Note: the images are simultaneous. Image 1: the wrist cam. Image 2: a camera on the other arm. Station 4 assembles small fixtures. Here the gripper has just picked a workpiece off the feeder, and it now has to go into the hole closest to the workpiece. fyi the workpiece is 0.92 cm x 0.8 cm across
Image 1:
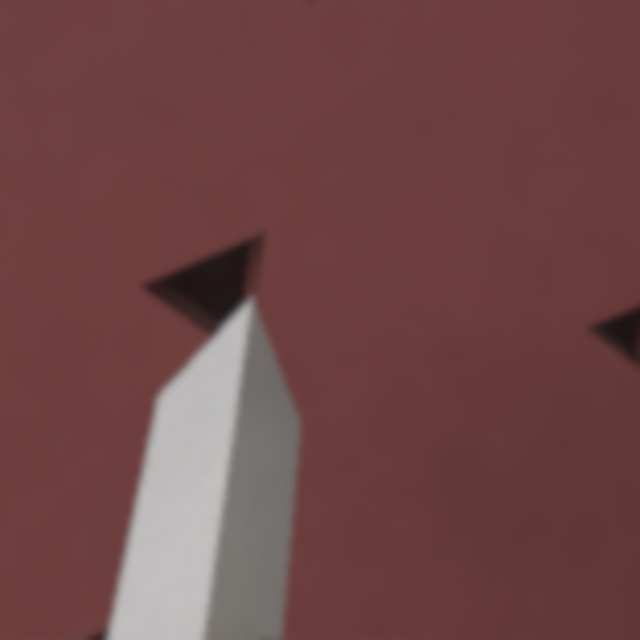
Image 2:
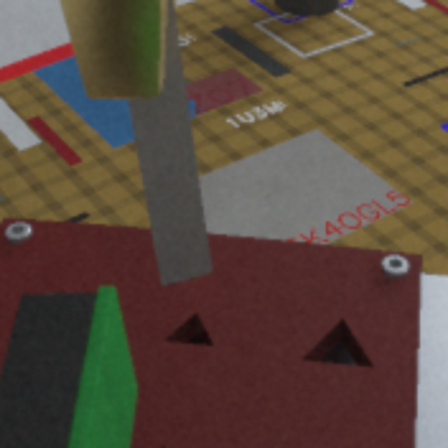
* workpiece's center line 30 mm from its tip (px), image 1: [203, 602]
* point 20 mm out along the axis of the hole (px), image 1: [247, 385]
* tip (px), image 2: [183, 273]
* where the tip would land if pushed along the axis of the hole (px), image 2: [188, 332]
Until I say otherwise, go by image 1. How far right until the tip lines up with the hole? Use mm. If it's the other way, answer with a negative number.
0
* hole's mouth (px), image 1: [217, 293]
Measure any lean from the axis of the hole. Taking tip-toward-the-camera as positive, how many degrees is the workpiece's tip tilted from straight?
3 degrees
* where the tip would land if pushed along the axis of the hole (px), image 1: [215, 302]
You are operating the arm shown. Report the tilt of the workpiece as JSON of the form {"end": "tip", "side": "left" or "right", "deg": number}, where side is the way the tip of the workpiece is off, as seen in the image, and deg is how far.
{"end": "tip", "side": "right", "deg": 11}
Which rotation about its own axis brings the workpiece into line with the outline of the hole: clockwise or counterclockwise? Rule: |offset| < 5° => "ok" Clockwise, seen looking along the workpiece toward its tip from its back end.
clockwise
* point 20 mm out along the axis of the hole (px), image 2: [186, 252]
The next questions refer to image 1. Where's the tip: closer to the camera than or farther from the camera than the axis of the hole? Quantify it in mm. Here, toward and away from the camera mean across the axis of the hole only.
farther, 1 mm
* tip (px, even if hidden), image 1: [237, 370]
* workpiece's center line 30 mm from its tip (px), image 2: [157, 118]
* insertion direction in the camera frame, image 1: [-0.08, -0.28, 0.96]
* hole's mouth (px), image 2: [191, 332]
